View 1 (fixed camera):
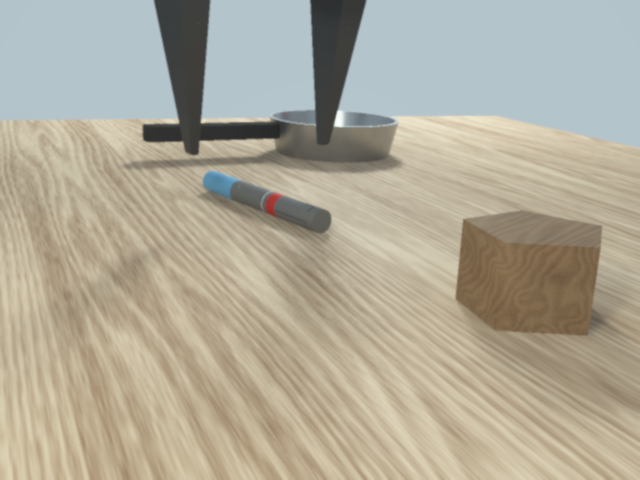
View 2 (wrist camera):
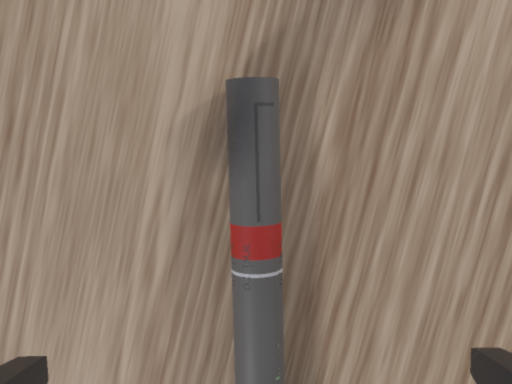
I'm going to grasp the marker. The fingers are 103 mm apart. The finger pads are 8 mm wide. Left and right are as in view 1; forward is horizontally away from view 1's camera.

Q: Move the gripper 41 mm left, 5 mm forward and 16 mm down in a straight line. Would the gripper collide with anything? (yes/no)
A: no
